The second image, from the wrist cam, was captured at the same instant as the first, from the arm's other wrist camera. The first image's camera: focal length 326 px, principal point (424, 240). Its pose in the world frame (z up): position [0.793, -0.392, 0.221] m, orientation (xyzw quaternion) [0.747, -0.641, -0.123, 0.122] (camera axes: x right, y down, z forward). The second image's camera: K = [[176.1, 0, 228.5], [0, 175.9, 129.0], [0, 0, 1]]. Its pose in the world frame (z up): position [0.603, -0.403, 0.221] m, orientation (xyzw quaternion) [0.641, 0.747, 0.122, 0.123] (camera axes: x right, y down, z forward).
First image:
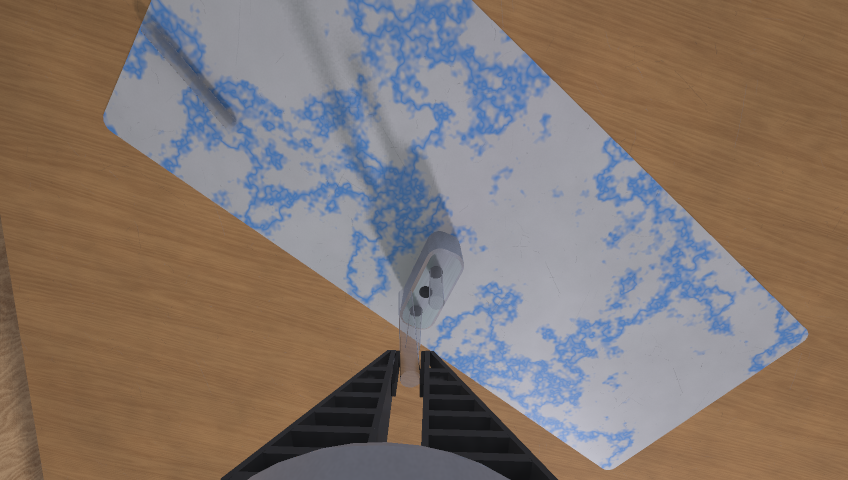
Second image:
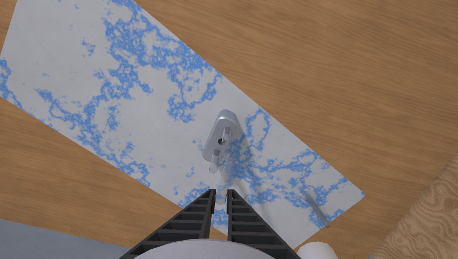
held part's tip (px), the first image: (405, 293)
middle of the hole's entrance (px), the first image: (425, 292)
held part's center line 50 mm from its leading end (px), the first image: (408, 348)
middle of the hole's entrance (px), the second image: (221, 141)
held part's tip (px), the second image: (231, 156)
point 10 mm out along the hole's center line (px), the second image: (221, 145)
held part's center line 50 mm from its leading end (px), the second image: (224, 184)
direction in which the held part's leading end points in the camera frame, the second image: [0.14, -0.33, 0.93]
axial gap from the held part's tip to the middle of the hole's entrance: 18 mm
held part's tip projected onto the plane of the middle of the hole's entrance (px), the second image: (231, 148)
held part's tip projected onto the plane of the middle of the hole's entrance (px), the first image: (407, 279)
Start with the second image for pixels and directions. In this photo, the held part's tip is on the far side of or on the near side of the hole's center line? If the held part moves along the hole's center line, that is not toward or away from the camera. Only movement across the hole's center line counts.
far side
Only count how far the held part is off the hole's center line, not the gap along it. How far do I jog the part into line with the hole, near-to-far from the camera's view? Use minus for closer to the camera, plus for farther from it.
-8 mm
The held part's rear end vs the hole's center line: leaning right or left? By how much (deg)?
left, 6.4 degrees
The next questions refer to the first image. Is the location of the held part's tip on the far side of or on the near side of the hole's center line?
near side
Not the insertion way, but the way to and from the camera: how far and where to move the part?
8 mm farther from the camera
